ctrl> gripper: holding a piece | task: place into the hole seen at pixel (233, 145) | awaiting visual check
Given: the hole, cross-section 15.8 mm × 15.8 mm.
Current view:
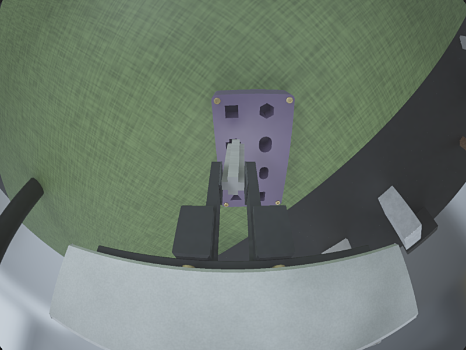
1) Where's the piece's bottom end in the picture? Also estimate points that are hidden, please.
(235, 146)

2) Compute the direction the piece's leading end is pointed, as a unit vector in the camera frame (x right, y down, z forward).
[0.05, -0.59, 0.81]

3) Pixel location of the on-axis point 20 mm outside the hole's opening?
(233, 155)

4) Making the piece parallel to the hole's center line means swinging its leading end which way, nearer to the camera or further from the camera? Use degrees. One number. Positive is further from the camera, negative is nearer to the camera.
0

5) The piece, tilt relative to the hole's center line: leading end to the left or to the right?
Right

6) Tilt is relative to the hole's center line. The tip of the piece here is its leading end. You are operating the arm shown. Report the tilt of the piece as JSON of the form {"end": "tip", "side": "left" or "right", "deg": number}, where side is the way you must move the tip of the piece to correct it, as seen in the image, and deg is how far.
{"end": "tip", "side": "left", "deg": 3}

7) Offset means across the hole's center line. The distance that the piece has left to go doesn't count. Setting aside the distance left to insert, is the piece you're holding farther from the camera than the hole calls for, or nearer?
Nearer

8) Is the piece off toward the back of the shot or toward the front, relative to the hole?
Toward the front
